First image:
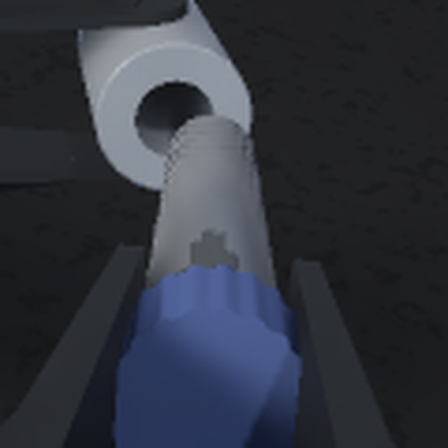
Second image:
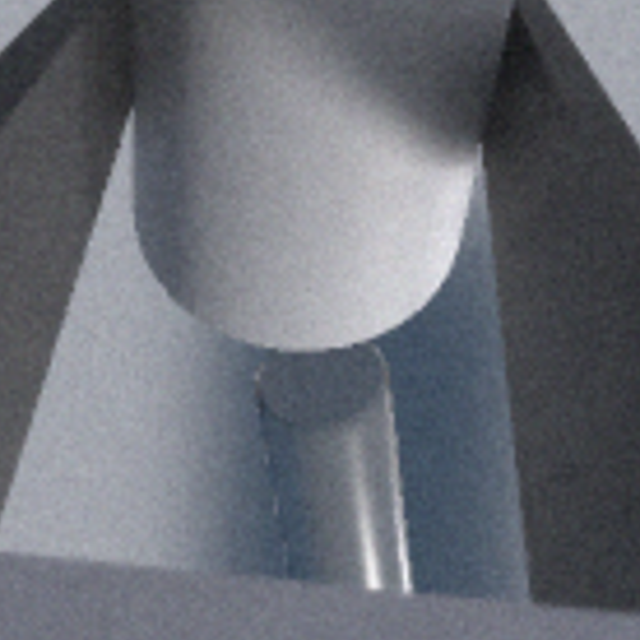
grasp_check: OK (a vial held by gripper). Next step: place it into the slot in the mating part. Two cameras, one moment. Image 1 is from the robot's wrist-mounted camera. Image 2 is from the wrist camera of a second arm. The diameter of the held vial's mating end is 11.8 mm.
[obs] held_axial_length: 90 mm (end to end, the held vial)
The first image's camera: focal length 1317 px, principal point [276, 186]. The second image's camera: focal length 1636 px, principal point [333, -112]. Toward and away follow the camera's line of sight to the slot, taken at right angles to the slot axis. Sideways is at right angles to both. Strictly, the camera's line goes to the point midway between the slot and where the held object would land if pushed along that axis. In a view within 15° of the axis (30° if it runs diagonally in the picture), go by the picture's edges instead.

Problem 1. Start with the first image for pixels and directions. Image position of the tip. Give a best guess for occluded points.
[211, 156]
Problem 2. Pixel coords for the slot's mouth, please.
[175, 119]
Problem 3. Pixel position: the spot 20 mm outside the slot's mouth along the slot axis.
[193, 163]
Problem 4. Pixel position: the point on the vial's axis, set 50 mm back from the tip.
[211, 254]
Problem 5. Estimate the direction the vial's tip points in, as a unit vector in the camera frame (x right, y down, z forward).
[-0.05, -0.22, 0.97]
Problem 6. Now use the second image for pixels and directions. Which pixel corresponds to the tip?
[320, 374]
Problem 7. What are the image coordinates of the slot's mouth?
[298, 206]
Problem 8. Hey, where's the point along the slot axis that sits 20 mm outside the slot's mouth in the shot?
[284, 347]
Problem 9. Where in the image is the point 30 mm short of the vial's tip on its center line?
[349, 571]
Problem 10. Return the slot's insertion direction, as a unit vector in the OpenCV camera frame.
[0.07, -0.72, -0.69]
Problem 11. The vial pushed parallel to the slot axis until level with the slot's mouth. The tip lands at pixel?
[345, 190]
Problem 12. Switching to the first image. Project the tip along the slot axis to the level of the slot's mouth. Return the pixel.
[184, 97]
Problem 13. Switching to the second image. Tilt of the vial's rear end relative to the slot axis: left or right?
right
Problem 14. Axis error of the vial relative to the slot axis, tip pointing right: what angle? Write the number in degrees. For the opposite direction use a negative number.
-10
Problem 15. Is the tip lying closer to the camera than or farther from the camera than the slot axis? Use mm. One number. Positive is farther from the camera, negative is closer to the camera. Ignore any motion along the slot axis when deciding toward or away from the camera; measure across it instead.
2.0
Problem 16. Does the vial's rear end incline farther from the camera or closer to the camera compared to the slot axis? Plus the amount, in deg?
closer, 8°
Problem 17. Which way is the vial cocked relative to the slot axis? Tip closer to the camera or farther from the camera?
farther
